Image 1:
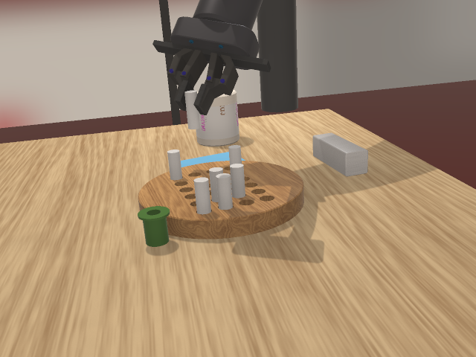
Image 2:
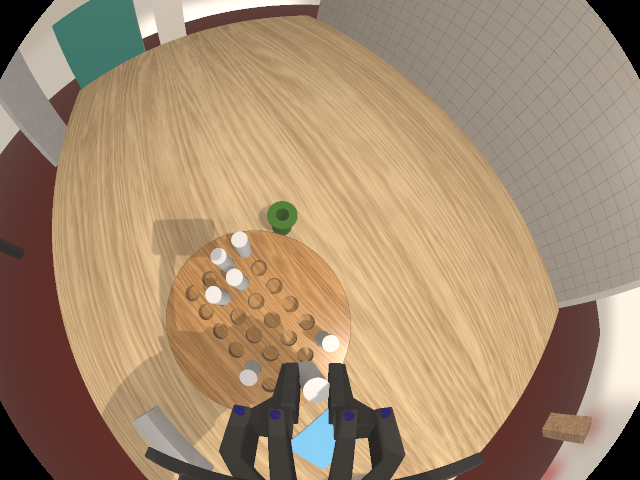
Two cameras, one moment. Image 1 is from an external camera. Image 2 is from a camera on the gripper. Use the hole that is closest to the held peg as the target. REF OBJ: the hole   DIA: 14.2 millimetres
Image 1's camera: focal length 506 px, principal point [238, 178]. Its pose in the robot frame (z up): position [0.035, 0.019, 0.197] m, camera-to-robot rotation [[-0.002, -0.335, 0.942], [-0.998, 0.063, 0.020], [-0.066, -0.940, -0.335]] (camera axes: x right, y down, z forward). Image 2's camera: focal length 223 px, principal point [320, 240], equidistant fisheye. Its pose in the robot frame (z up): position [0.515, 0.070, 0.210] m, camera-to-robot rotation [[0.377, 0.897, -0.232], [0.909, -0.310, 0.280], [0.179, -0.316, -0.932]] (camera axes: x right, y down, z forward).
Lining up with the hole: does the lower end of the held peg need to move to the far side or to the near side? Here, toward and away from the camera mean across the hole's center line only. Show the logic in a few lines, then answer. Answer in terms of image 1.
Image 1: tip at [194, 127], hole at [194, 174]
Image 2: tip at [306, 370], hole at [305, 355]
Let g be the gap along the axis, d the offset away from image 1's camera, and s the offset to the right in image 1
s ≈ 4.6 mm
In image 1 it looks 49.1 mm out along the axis: 0.95 g + 0.32 d = 49.1
In image 2 it looks 8.9 mm out along the axis: 0.22 g + 0.97 d - 0.04 s = 8.9
Solving: g = 52.5 mm, d = -2.6 mm
Answer: Far side
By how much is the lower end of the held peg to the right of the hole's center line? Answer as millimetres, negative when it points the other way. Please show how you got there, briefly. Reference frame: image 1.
Tip at [194, 127], hole at [194, 174]
Gap along the axis ≈ 52.7 mm
Pushed straight in, it lands at [198, 174]
Its miss has a component of 4.2 px right
Scale that way ≈ 0.92 px/mm
Offset = 4.2 / 0.92 = 4.6 mm
Answer: 4.6
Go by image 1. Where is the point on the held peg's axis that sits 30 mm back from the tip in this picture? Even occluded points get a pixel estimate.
[191, 99]
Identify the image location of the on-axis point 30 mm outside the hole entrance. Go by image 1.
[192, 148]
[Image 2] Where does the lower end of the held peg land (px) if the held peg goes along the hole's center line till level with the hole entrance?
[299, 354]
